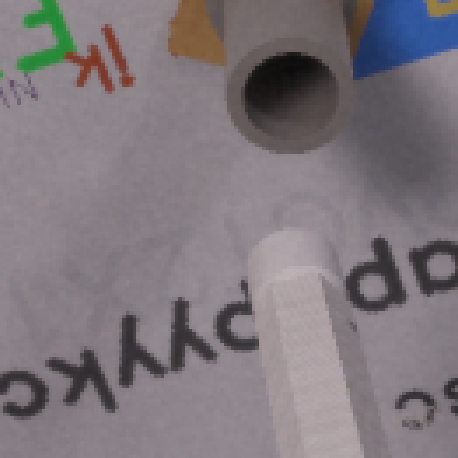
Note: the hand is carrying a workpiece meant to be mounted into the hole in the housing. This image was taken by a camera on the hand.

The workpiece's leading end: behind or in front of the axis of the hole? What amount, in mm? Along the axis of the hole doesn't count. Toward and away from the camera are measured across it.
10.7 mm behind
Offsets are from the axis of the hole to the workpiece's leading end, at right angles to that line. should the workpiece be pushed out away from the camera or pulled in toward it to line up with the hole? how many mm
pulled in toward the camera, 10.7 mm
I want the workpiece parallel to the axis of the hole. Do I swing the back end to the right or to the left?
left
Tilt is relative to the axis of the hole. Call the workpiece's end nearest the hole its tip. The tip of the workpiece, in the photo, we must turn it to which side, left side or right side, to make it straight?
right
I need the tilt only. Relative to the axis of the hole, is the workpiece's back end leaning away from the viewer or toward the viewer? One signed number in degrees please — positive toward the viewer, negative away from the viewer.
-3
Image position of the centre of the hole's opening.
(291, 96)
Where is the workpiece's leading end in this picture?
(291, 263)
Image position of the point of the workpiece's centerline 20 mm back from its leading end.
(316, 376)
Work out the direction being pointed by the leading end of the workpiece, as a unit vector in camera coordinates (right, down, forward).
[-0.11, -0.49, 0.86]
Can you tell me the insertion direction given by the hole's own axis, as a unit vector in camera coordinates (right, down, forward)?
[-0.03, -0.46, 0.89]
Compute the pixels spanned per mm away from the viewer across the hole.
8.2
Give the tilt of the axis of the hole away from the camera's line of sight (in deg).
26
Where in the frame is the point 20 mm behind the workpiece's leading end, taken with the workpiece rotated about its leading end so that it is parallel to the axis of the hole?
(300, 370)
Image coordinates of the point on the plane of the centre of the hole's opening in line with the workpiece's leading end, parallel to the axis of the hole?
(284, 183)
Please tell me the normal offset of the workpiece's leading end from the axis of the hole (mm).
10.8
